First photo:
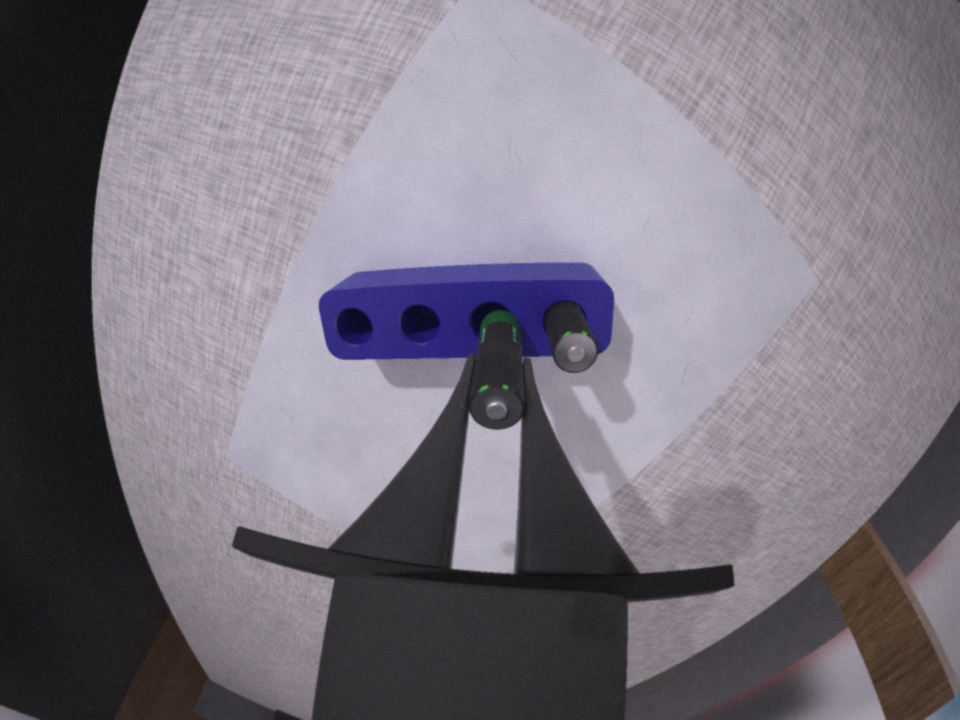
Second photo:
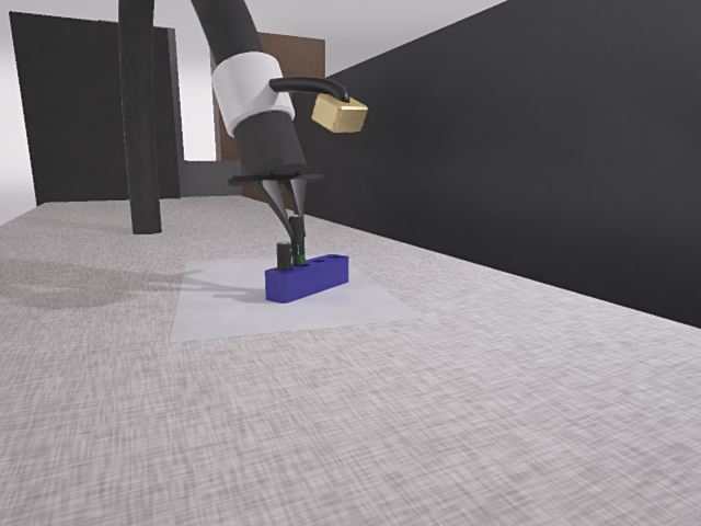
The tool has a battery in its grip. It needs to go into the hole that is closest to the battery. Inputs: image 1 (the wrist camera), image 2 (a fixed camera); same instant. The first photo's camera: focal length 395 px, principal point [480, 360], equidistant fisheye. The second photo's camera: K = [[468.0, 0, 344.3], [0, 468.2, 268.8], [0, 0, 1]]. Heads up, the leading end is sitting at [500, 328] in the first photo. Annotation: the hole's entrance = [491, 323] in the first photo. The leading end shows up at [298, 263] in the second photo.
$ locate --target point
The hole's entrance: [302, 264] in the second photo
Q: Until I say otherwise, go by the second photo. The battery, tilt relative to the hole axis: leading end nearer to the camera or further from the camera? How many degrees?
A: Nearer, 1°
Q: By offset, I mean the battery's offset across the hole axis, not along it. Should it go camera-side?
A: No.
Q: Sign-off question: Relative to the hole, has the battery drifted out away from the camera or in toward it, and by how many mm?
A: In toward the camera, 1.4 mm
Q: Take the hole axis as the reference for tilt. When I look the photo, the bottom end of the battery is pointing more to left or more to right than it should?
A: right
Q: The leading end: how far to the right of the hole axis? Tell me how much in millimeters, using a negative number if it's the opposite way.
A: -3.4
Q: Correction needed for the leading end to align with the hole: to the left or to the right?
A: Right
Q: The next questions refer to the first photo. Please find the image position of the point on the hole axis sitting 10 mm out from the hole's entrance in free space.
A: [490, 333]
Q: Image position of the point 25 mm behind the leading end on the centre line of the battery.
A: [498, 361]
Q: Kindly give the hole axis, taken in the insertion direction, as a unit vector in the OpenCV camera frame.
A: [0.07, -0.44, 0.89]
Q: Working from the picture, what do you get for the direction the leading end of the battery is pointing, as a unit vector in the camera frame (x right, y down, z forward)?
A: [0.06, -0.48, 0.88]
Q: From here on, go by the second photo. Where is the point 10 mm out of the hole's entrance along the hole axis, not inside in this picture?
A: [301, 255]
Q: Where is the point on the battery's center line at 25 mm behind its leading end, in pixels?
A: [297, 240]
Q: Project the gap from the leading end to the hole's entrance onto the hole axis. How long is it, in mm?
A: 1.4 mm
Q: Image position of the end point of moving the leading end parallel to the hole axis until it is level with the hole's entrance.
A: [298, 265]
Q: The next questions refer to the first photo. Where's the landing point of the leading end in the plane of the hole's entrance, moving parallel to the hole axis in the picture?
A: [500, 326]
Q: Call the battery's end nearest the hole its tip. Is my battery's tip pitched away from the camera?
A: No.
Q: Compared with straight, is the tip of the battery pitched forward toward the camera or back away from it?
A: The tip is pitched forward toward the camera.
